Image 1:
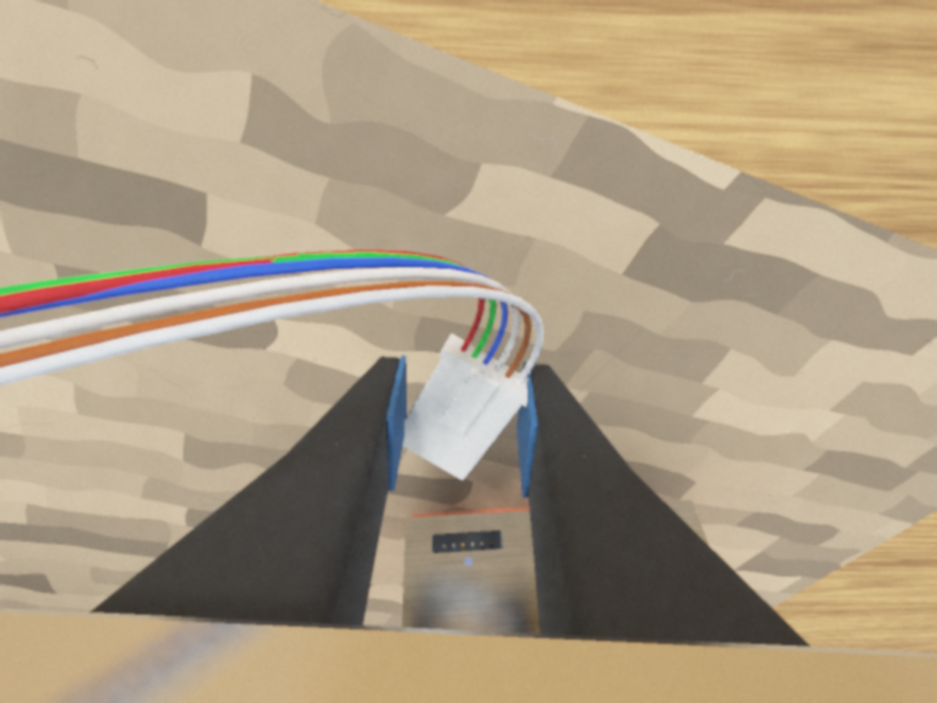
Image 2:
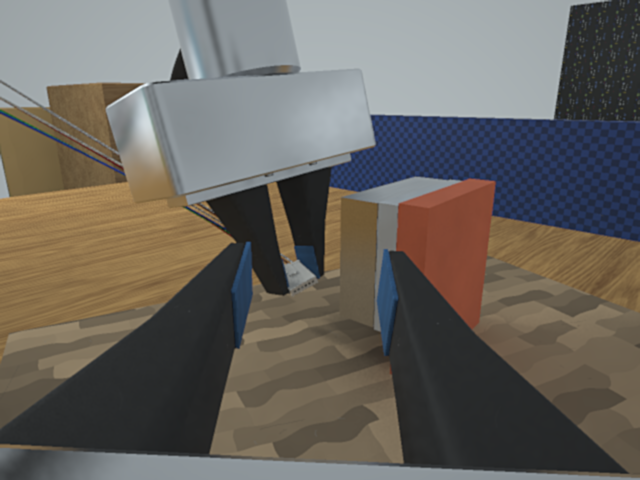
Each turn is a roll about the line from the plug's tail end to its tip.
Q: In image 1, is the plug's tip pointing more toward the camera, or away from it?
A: away

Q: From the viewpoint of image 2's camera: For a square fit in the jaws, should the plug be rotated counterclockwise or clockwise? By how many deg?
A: clockwise, 16 degrees

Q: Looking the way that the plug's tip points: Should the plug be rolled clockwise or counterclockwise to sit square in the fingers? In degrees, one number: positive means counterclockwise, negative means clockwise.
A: +16
